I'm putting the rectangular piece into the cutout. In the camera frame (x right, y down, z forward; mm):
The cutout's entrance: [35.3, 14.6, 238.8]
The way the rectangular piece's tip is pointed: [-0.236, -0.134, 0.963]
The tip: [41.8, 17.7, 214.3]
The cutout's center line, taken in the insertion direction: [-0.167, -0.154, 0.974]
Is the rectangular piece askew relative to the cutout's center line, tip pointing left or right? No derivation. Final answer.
Left
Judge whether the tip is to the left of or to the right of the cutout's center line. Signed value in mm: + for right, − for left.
2.2
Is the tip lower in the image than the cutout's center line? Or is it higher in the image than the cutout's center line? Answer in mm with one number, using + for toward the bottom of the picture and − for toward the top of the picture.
-0.8
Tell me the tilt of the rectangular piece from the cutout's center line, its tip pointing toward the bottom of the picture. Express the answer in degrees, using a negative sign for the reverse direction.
1
